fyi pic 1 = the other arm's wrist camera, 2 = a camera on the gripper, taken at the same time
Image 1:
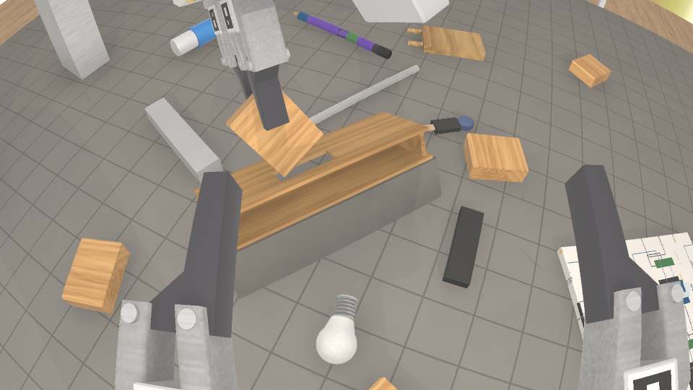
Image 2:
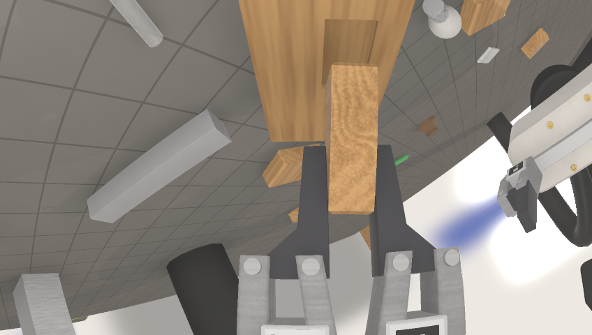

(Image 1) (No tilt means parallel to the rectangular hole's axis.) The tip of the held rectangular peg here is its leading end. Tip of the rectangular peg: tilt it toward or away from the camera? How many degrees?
Toward, 6°
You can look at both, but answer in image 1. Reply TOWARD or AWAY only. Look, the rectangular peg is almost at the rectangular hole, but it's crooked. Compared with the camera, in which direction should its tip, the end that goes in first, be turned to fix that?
TOWARD
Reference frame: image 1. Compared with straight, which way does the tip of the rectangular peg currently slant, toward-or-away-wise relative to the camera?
Away from the camera
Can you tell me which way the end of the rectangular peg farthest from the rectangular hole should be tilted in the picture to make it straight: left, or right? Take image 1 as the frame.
Right
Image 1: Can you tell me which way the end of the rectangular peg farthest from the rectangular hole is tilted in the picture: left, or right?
Left
